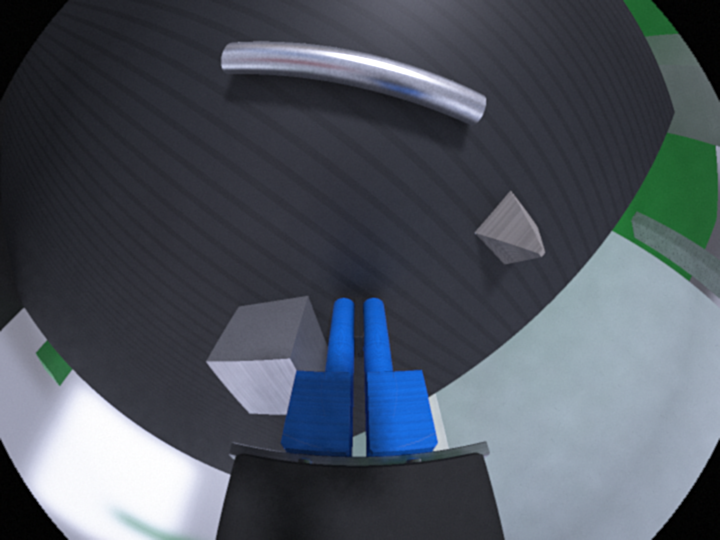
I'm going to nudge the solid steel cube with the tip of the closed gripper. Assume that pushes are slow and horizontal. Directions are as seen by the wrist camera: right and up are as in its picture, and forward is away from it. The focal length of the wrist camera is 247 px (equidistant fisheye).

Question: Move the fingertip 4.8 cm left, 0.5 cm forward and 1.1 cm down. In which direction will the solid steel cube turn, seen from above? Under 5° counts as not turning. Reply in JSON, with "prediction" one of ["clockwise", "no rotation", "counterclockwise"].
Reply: {"prediction": "counterclockwise"}
